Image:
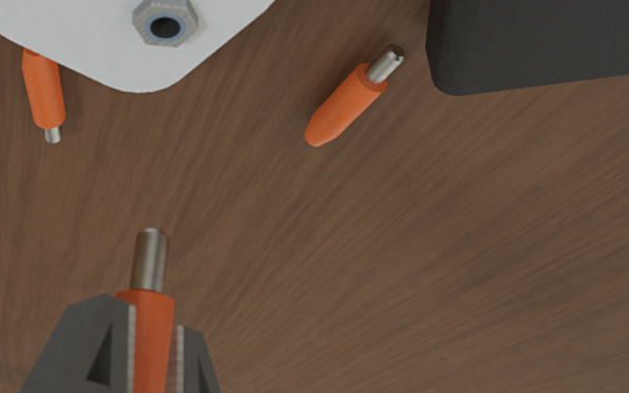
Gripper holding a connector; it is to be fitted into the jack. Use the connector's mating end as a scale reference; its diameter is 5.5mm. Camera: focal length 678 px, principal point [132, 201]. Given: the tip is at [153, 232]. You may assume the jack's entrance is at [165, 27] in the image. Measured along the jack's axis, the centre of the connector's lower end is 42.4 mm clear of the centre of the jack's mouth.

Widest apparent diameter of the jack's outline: 31 px
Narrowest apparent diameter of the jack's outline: 22 px
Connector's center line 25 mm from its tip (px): [133, 388]
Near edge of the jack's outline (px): [165, 16]
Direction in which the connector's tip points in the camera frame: [0.14, -0.92, 0.36]
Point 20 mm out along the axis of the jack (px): [162, 113]
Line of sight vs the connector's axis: 71.3°
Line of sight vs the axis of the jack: 46.7°
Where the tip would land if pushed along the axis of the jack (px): [160, 36]
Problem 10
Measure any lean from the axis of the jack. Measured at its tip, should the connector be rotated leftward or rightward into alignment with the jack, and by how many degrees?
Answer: Leftward, 5.3°
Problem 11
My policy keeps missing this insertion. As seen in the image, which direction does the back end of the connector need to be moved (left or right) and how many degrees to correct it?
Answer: Right, 5.3 degrees
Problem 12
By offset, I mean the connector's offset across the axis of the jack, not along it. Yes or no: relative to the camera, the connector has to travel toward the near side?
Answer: Yes
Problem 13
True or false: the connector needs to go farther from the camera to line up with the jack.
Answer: False
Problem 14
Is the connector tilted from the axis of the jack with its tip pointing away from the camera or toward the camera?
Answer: Toward
